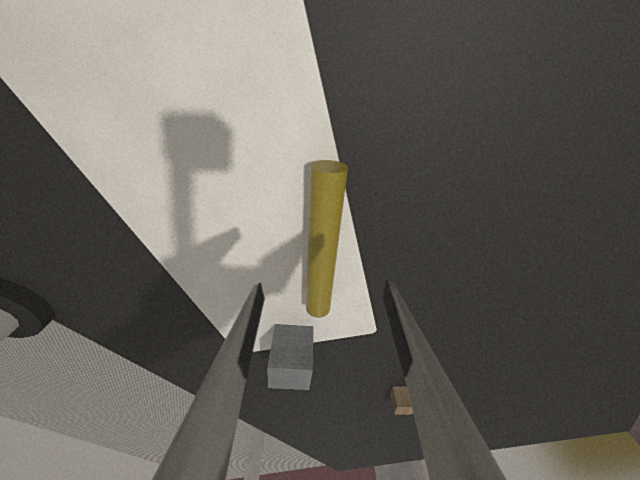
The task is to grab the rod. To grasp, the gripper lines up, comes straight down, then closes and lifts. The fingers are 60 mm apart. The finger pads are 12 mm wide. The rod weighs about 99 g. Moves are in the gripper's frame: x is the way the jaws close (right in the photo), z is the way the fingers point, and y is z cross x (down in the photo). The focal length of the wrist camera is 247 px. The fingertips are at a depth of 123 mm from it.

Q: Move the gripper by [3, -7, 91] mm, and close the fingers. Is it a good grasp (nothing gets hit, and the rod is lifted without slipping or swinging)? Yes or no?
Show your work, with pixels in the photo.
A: Open fingertips: [286, 196] and [364, 194]
Their height above the table: 27 mm
Way in: clear.
The fingers overlap it by 2 mm from their tips.
They meet a corner or a slope.
That's too steep for friction to hold.
Answer: No

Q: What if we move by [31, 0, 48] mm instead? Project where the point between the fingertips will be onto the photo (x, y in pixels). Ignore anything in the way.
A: [370, 233]

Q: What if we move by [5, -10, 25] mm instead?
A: [331, 244]
